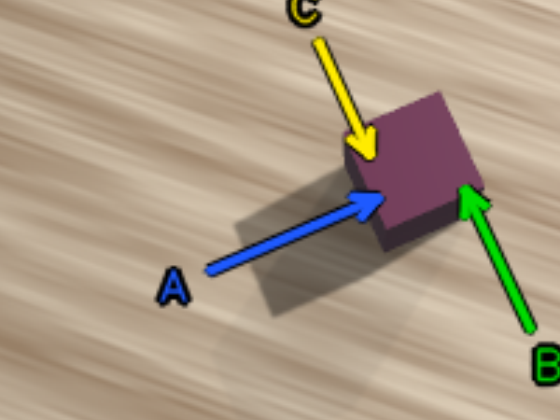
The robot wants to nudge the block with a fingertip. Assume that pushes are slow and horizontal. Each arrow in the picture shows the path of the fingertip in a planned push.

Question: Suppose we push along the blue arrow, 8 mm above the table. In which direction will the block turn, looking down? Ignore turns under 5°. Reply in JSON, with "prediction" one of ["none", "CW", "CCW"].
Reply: {"prediction": "none"}
